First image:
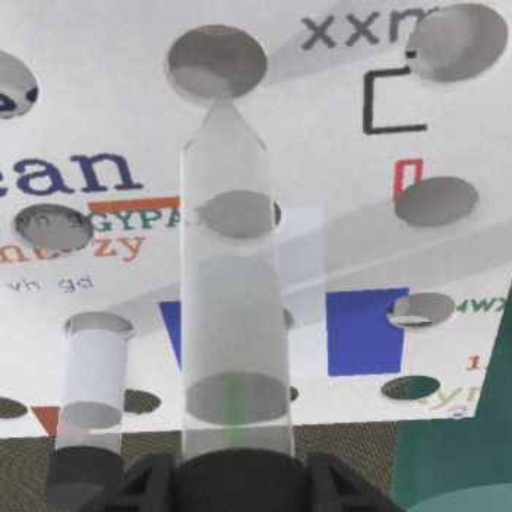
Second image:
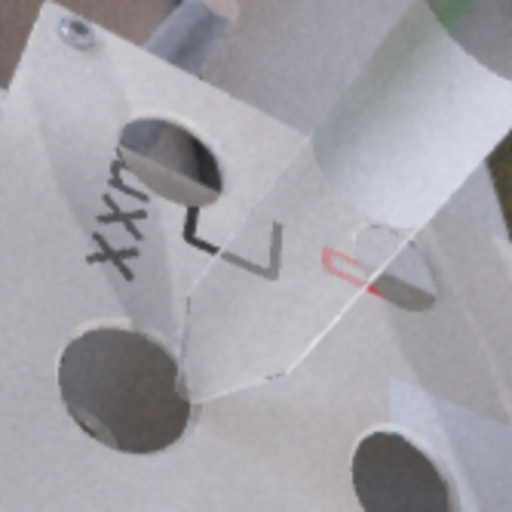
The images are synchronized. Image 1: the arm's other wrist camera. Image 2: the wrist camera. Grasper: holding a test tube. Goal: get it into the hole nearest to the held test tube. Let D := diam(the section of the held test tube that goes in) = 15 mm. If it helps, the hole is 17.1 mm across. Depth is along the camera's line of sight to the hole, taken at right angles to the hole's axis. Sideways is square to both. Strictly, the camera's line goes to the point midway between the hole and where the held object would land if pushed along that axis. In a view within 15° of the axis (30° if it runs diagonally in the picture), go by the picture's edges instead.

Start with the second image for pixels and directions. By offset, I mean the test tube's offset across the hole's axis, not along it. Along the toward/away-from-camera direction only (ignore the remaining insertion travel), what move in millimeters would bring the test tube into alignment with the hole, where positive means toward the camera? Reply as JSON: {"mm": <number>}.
{"mm": 3.0}
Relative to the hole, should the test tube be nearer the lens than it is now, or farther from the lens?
Nearer
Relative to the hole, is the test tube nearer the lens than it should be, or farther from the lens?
Farther
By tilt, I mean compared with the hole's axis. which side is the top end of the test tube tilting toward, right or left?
left
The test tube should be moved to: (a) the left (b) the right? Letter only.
a
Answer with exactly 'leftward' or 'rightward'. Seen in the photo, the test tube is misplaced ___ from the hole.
rightward
